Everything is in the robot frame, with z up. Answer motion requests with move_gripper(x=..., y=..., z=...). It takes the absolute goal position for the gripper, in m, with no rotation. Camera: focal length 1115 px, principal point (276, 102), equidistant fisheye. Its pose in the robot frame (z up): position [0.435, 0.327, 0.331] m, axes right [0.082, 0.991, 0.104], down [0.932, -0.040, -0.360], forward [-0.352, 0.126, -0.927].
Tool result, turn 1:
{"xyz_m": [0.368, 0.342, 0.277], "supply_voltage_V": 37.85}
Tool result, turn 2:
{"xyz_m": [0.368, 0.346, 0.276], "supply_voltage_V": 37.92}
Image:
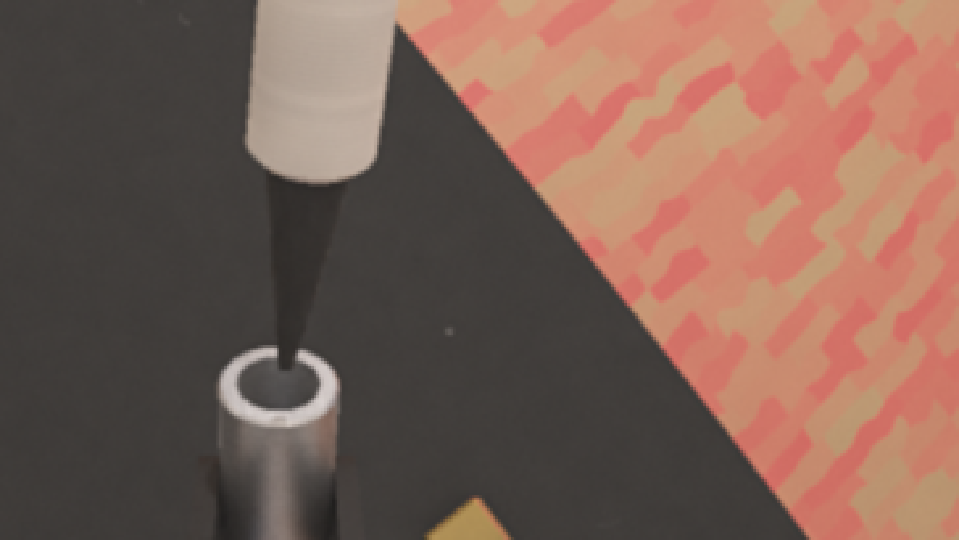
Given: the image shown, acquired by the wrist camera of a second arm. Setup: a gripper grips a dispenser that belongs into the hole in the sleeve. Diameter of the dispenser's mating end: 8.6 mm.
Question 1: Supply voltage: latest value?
37.92 V
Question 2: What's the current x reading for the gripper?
0.368 m
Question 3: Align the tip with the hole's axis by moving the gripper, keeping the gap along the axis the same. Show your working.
Now at [0.368, 0.346, 0.276]
Move by [-0.003, 0.000, -0.003]
x: 0.368 - 0.003 = 0.365
y: 0.346 + 0.000 = 0.346
z: 0.276 - 0.003 = 0.273
=> move_gripper(x=0.365, y=0.346, z=0.273)
